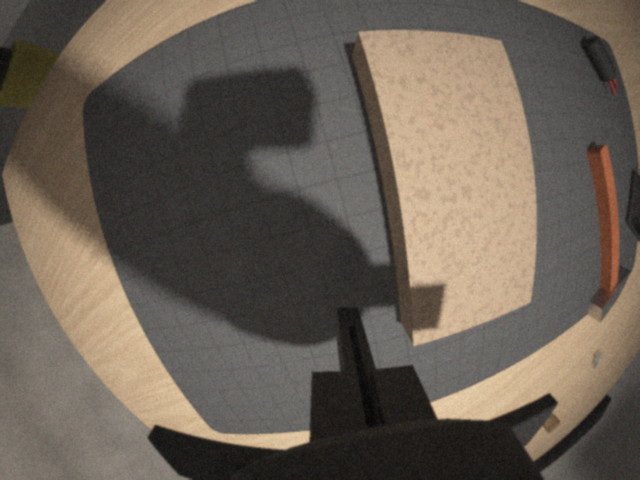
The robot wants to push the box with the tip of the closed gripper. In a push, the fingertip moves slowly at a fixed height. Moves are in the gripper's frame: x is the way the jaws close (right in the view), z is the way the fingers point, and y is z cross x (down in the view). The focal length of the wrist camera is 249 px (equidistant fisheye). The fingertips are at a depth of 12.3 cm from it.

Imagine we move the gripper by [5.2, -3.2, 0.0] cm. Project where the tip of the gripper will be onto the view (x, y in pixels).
[447, 258]

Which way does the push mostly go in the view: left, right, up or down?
right

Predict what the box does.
It slides, and turns counterclockwise by about 15° (seen from above).

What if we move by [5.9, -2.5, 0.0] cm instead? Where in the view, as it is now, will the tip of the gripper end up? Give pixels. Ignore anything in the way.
[457, 271]
